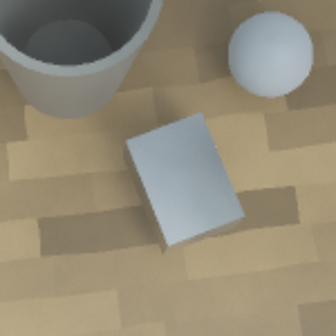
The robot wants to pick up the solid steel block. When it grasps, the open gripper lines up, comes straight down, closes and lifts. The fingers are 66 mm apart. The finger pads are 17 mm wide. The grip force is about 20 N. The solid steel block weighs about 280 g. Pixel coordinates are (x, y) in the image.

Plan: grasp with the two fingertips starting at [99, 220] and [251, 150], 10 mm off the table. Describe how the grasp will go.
It's held firmly, and lifts cleanly.
